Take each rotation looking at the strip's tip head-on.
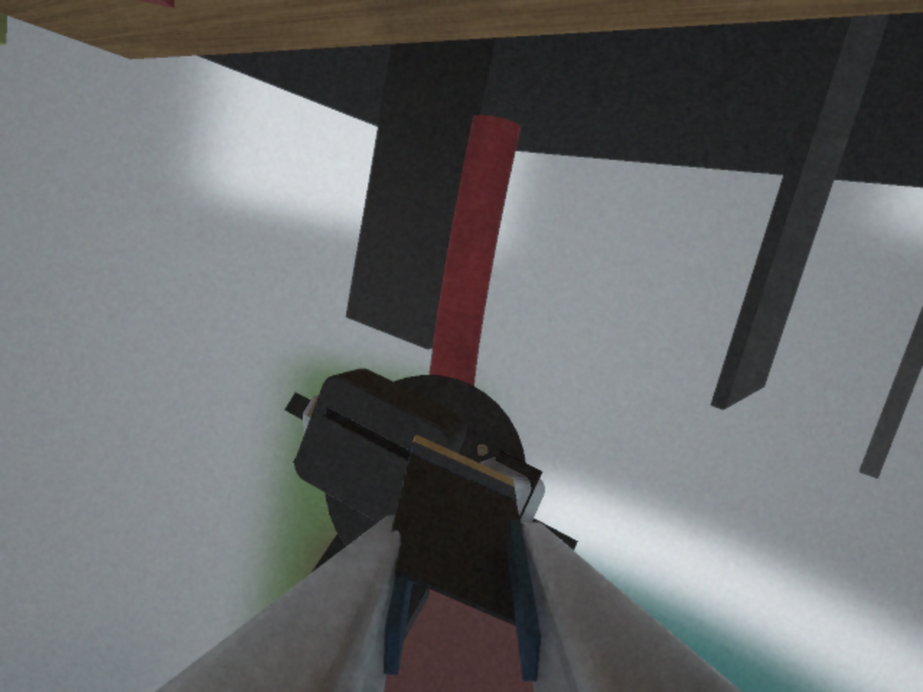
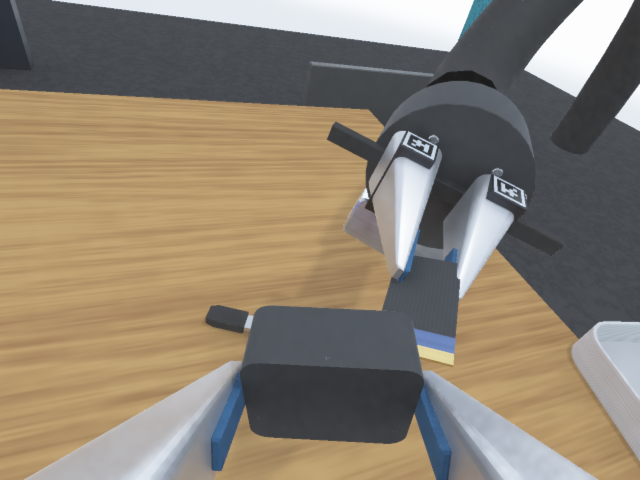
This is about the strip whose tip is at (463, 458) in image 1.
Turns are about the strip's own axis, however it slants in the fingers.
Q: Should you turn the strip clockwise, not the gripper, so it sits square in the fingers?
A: Yes
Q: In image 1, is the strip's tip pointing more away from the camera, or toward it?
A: Away
